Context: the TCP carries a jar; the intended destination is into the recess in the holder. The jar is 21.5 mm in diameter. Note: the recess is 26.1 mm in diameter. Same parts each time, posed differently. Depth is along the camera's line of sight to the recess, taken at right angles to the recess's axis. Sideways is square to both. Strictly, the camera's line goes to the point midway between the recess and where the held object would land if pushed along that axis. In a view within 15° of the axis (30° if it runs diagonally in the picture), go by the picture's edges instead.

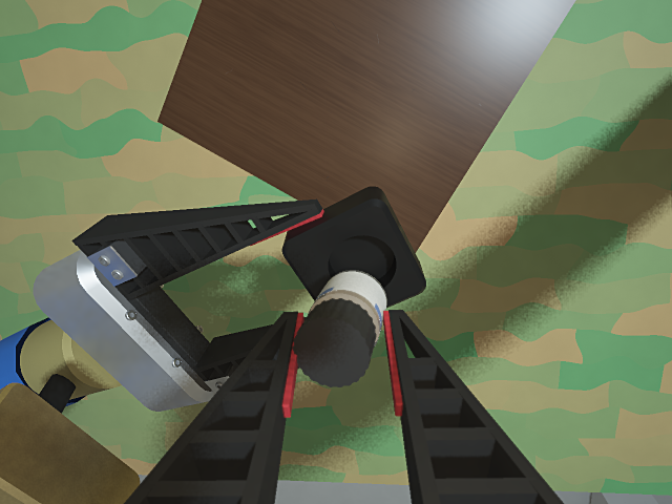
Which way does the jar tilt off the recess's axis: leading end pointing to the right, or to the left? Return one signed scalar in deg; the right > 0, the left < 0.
10.9
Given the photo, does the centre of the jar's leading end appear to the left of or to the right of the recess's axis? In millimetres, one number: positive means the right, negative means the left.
-2.9
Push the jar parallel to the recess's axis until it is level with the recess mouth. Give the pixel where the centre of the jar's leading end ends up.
(354,266)
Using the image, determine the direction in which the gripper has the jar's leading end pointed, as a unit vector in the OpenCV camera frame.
[0.21, -0.31, 0.93]

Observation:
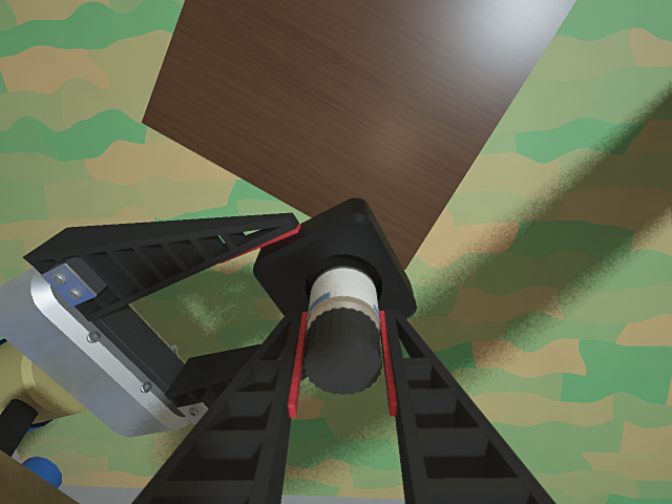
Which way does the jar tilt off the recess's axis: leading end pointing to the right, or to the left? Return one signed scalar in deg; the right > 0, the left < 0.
0.0
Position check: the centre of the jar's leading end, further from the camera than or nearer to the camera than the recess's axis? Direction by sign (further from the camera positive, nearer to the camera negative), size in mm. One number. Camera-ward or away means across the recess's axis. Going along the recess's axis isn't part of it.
0.0
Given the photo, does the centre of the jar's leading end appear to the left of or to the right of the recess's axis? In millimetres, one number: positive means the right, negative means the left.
0.0
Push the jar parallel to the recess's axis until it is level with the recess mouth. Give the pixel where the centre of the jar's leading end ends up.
(343,288)
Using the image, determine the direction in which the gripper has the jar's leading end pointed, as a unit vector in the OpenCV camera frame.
[0.01, -0.48, 0.88]

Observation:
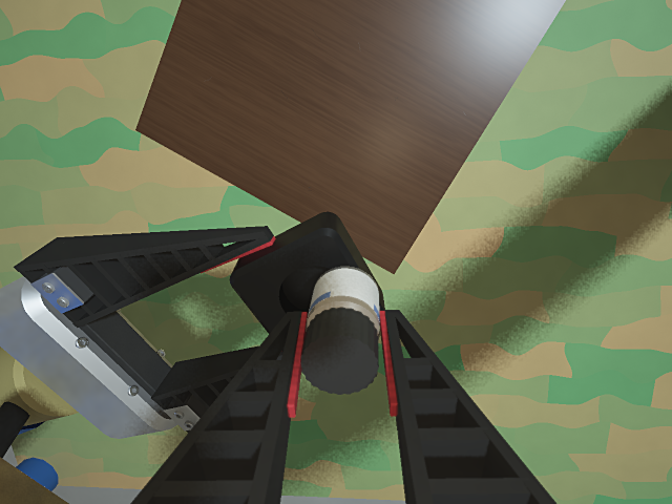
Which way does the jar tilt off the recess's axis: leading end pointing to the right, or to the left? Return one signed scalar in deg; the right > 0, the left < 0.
3.1
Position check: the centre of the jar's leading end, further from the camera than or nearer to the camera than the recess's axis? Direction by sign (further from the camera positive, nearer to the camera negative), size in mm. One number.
-7.8
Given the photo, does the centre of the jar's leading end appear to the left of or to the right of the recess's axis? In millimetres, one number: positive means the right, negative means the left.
10.6
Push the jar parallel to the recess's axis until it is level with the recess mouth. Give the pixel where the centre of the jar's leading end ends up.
(346,280)
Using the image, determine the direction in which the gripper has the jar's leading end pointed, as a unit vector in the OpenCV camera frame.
[0.06, -0.47, 0.88]

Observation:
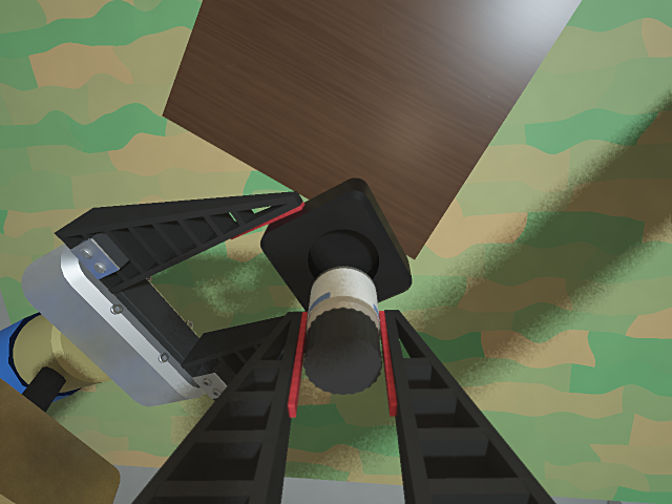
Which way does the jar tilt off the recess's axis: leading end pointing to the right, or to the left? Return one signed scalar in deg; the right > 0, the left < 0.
-2.3
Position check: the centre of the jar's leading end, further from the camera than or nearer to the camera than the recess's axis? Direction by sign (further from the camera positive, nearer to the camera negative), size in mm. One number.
2.4
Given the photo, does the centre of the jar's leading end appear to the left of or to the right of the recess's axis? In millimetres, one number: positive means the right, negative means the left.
1.0
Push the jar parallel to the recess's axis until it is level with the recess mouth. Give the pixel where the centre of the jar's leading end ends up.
(345,267)
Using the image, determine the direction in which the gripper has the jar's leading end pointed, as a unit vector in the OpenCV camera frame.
[0.01, -0.48, 0.88]

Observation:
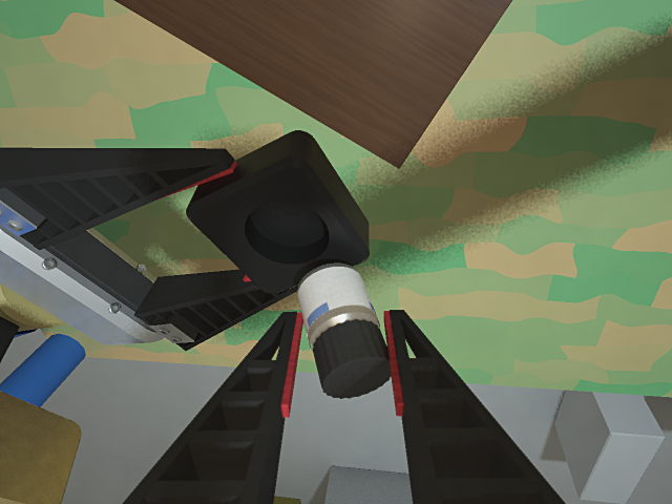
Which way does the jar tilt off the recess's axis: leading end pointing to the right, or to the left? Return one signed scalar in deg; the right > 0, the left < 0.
-16.5
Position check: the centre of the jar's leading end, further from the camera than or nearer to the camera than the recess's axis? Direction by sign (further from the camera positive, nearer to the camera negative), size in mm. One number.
14.4
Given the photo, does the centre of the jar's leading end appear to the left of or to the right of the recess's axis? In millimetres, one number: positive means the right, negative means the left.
15.0
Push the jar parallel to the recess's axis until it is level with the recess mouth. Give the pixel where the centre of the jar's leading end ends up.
(329,272)
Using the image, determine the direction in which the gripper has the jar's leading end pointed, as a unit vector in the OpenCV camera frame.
[-0.25, -0.68, 0.69]

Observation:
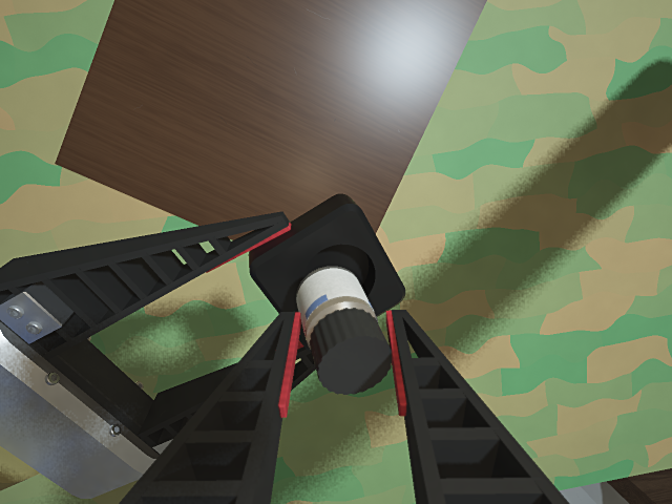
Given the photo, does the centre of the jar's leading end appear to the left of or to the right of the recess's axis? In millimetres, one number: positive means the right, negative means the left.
-5.6
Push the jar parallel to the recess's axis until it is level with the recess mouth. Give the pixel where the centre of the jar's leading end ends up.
(323,282)
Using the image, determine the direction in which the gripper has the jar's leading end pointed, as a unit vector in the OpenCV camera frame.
[-0.24, -0.49, 0.84]

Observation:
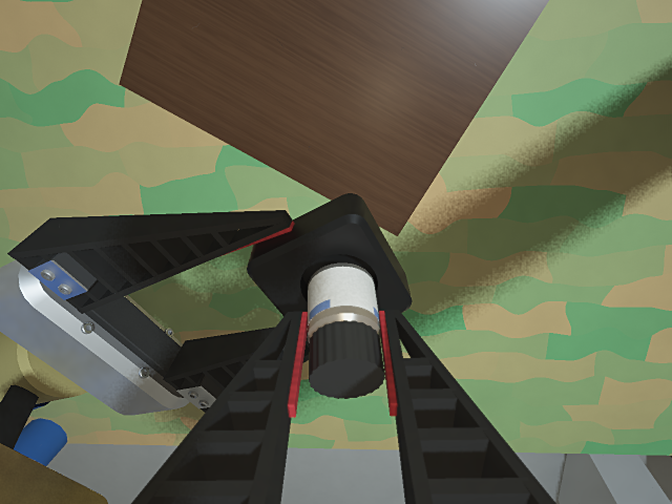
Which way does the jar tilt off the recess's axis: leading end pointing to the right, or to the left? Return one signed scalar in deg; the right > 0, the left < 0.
-1.7
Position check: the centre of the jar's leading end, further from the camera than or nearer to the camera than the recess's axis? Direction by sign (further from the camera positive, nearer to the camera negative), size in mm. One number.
-2.8
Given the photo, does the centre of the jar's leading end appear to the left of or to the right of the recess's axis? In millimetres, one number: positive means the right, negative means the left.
0.6
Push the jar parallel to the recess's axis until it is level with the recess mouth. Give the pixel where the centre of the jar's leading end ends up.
(340,279)
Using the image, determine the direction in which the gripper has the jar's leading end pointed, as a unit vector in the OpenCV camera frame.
[-0.05, -0.69, 0.73]

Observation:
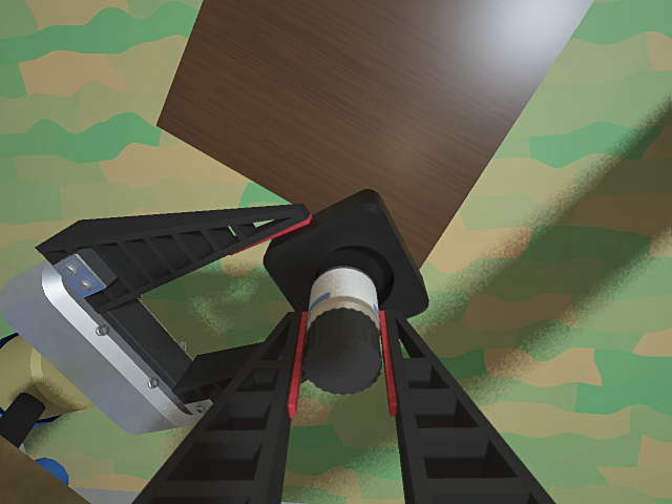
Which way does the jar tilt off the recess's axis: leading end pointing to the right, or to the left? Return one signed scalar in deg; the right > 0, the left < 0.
-1.6
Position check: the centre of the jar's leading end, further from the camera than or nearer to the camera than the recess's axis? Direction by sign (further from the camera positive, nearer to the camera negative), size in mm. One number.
3.8
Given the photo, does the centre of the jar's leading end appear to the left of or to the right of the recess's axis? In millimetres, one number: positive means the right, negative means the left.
-3.5
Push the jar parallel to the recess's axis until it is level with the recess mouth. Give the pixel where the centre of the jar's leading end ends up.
(343,290)
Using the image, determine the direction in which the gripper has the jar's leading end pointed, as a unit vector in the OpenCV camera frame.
[0.01, -0.48, 0.88]
